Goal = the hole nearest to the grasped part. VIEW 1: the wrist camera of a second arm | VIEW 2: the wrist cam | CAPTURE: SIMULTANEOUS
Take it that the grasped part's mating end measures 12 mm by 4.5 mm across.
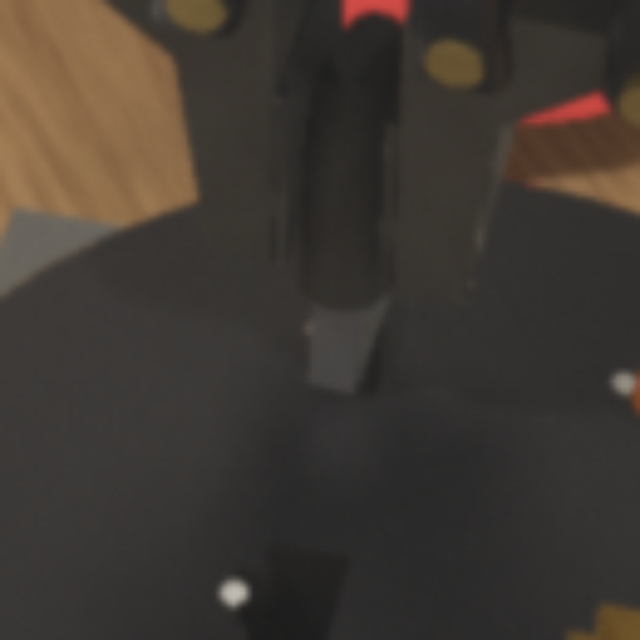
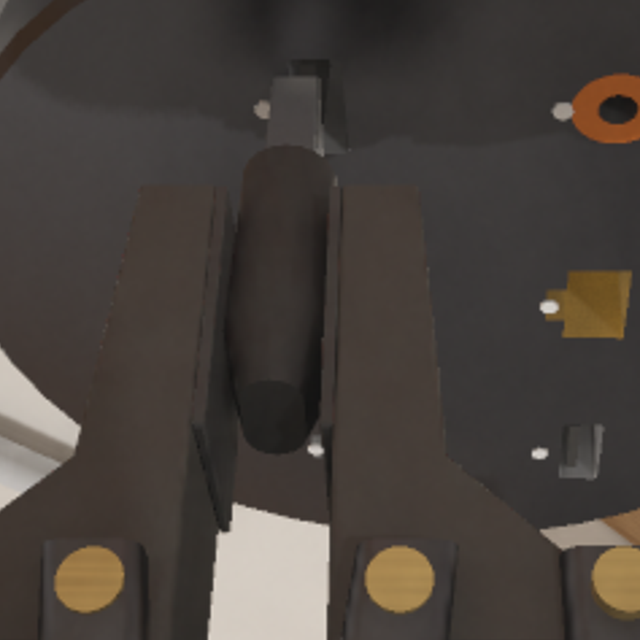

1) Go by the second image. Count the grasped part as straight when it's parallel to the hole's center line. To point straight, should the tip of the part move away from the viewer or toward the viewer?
toward

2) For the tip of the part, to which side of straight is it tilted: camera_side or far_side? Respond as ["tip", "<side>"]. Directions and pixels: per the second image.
["tip", "far_side"]

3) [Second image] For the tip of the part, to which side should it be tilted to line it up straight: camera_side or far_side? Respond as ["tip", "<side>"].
["tip", "camera_side"]

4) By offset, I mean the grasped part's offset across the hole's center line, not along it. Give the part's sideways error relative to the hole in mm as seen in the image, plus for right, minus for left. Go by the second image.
-2 mm

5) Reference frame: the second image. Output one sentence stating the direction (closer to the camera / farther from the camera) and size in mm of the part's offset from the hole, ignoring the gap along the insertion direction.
The part is 2 mm farther from the camera.

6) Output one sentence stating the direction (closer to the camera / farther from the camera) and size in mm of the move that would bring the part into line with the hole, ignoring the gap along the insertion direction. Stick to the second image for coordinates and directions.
Move it 2 mm closer to the camera.

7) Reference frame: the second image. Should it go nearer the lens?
Yes

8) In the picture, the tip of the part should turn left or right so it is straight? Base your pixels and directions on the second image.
right
